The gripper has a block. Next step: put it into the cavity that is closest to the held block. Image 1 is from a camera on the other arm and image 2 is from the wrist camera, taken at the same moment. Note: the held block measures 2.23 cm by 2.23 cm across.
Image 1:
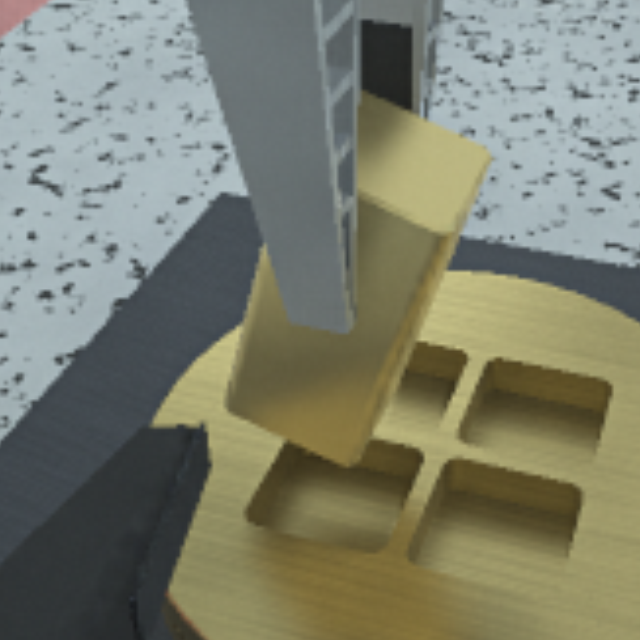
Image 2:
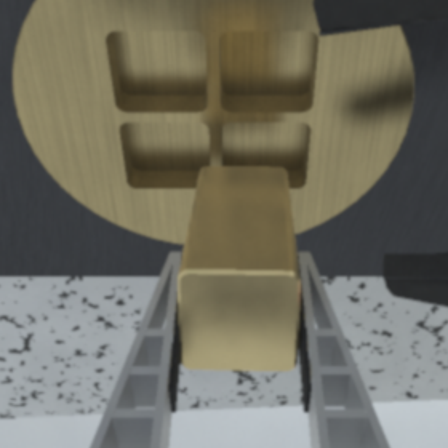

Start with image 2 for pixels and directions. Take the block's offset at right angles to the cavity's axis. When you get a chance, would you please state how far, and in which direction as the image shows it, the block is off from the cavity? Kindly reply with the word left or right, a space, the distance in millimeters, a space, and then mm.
left 6 mm
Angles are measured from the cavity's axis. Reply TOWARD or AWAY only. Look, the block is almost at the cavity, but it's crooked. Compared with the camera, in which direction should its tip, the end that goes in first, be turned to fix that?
TOWARD
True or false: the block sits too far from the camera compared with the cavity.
True
